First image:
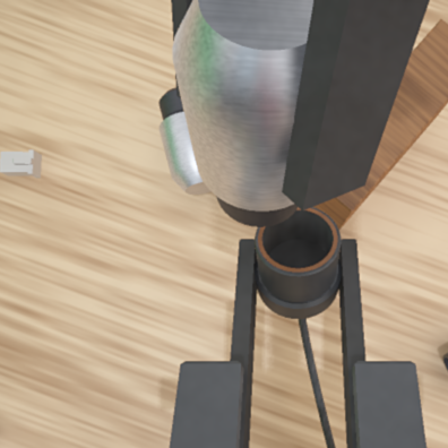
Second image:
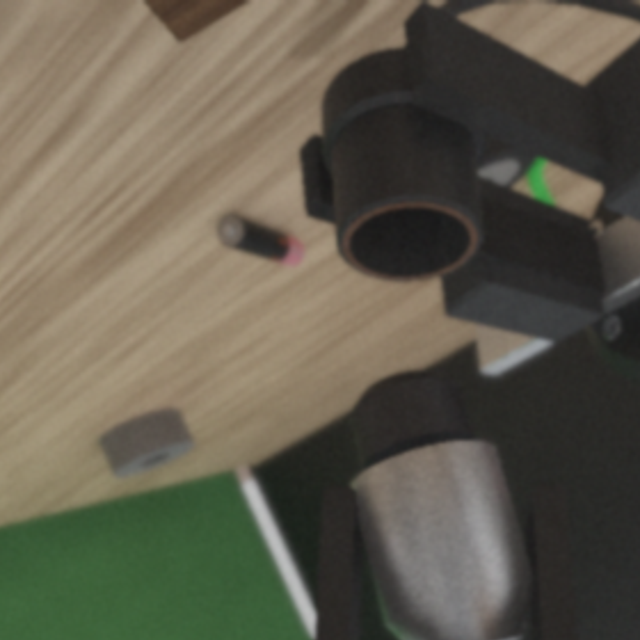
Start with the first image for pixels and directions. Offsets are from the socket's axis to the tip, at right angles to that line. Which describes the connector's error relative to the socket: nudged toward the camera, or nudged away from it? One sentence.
It's nudged toward the camera.
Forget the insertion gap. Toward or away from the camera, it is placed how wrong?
Too much toward the camera
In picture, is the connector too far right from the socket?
No
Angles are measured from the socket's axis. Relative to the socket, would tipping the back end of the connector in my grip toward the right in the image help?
No
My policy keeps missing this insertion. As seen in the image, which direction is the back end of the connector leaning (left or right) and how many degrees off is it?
Right, 6 degrees
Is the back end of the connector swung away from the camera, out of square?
No
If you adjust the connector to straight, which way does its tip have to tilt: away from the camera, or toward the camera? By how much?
Toward the camera, 10 degrees
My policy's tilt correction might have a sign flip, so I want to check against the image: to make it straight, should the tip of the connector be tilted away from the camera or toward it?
The tip should be tilted toward the camera.
